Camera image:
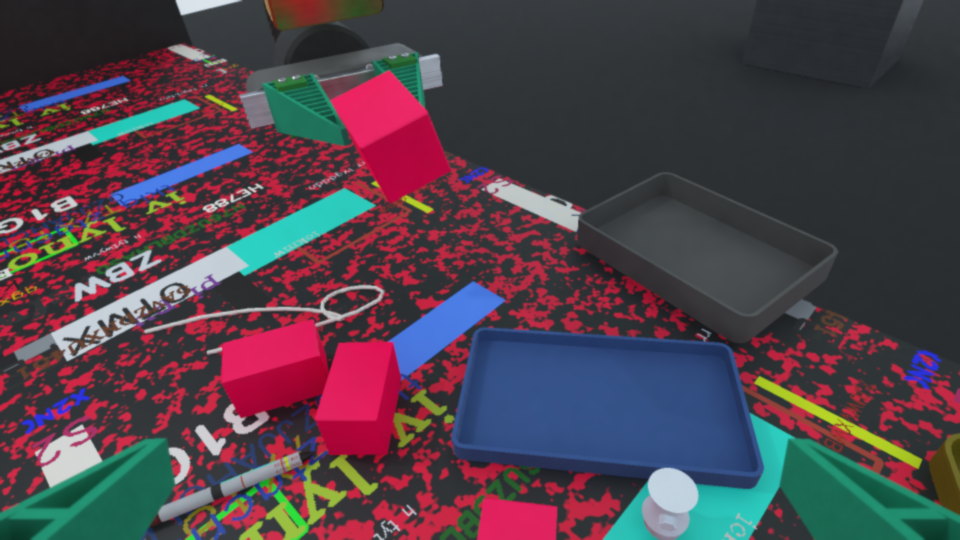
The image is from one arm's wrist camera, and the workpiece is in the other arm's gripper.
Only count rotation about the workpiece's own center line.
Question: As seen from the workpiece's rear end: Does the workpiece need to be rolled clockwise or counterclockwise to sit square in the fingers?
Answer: counterclockwise
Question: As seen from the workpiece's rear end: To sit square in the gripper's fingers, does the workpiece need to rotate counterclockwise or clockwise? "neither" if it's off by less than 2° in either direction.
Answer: counterclockwise
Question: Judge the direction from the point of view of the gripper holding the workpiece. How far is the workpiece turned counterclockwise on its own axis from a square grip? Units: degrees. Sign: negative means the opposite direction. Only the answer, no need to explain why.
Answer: -15
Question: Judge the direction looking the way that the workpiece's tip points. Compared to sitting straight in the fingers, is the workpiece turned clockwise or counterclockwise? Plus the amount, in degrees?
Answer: clockwise, 15°
